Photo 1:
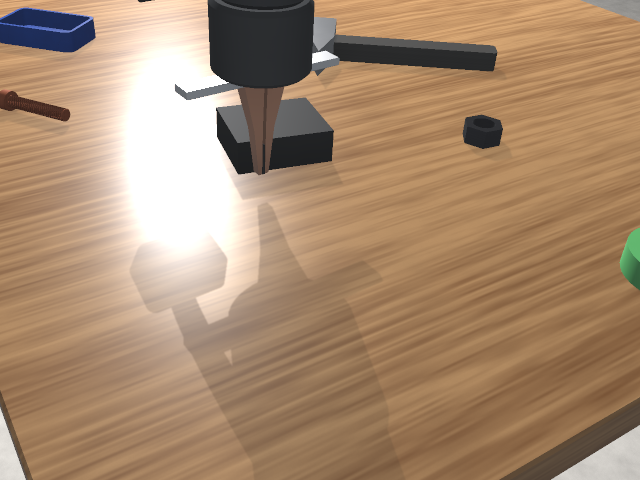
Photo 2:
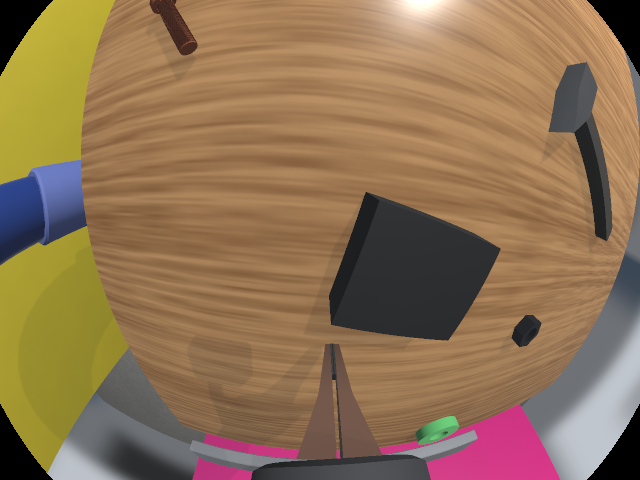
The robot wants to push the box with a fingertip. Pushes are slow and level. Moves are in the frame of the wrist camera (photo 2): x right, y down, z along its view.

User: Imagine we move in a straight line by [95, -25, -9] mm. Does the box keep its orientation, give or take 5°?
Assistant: No
